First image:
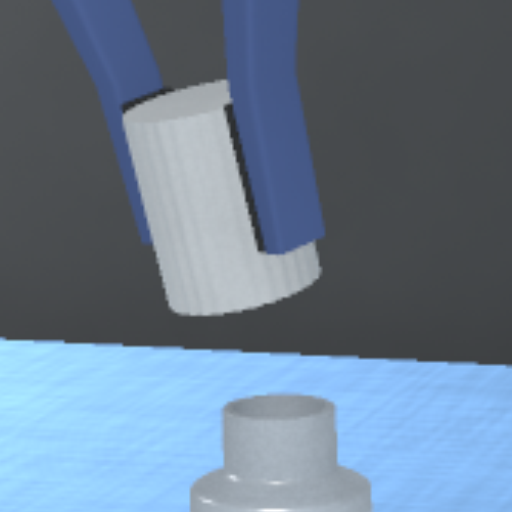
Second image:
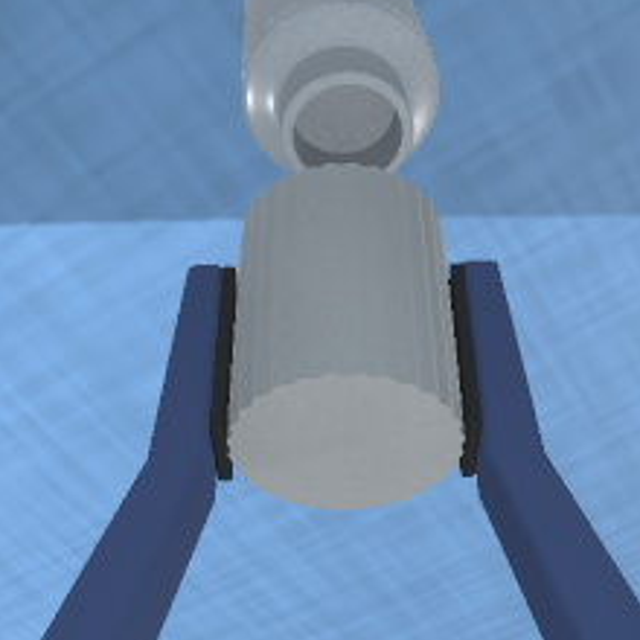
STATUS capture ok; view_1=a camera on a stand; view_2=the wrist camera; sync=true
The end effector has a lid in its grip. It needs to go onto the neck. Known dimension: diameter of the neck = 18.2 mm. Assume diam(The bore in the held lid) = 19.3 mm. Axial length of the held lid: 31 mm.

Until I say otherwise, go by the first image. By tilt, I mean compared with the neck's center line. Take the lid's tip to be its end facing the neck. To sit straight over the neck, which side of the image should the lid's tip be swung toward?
Left

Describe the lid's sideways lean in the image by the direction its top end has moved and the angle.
Left, 12°

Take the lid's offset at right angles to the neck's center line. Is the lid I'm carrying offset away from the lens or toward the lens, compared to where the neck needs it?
It's offset toward the lens.

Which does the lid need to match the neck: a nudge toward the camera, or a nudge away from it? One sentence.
It needs a nudge away from the camera.

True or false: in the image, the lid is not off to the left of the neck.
False

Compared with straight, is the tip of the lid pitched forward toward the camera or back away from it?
The tip is pitched back away from the camera.
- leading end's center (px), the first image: (245, 288)
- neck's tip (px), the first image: (278, 406)
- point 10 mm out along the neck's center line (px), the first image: (277, 344)
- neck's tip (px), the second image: (347, 134)
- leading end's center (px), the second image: (342, 239)
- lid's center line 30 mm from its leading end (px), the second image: (345, 441)
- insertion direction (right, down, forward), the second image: [-0.05, -0.56, 0.83]
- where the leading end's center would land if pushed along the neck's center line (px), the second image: (333, 166)
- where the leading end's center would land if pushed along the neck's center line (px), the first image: (248, 408)

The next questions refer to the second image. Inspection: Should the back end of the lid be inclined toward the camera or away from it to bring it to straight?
The back end should be inclined 12° toward the camera.

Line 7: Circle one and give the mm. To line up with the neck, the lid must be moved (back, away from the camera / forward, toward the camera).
Forward, toward the camera, 4.4 mm

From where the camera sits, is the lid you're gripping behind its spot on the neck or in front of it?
Behind

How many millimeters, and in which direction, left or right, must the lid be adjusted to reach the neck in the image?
2.6 mm, right
